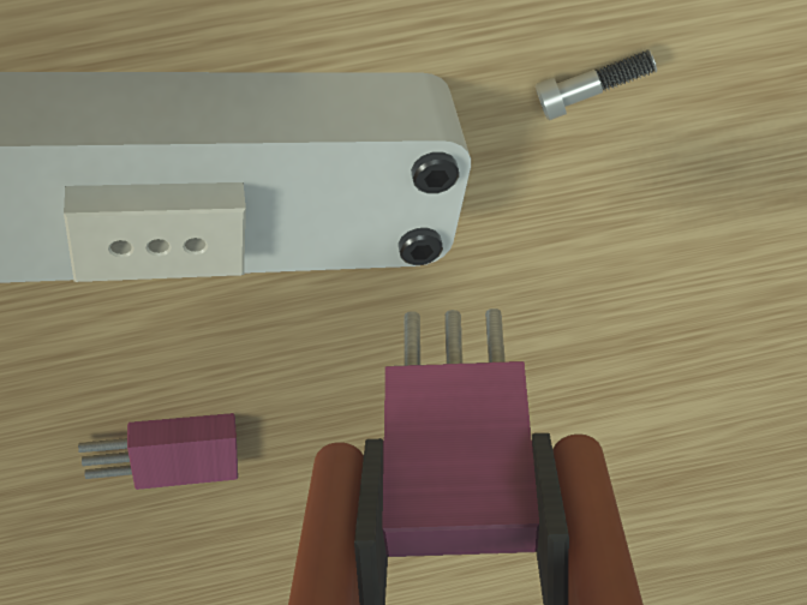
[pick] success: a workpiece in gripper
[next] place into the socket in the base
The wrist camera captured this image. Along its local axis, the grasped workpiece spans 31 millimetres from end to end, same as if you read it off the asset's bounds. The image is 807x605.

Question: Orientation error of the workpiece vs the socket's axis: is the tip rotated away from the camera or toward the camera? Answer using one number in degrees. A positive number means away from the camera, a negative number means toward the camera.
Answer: 1.1
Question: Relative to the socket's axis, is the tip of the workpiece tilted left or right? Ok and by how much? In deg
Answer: right, 9.5 degrees
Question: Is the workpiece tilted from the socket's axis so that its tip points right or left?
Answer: right
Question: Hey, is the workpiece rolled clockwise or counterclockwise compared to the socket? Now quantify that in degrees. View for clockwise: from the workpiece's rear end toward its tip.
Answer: counterclockwise, 10.6 degrees
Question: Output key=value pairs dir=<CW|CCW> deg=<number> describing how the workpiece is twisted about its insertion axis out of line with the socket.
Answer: dir=CCW deg=10.6
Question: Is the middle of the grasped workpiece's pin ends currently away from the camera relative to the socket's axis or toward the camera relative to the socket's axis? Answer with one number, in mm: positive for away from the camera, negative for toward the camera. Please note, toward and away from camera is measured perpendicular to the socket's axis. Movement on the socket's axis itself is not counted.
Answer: -7.2
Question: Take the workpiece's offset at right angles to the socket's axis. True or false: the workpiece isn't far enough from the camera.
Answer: True
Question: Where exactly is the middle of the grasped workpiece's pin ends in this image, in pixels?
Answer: (452, 314)
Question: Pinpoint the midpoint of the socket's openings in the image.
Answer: (158, 247)
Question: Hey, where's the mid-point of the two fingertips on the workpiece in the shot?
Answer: (459, 481)
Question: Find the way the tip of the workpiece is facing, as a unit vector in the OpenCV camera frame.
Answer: [-0.01, -0.74, 0.67]
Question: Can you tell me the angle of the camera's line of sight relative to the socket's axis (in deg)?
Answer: 46.9 degrees
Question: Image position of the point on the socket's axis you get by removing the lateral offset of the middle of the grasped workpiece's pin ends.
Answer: (161, 391)
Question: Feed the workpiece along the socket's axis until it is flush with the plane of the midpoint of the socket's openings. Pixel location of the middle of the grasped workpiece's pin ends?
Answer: (418, 178)
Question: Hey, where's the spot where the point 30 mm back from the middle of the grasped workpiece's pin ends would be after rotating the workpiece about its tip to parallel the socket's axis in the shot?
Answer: (507, 531)
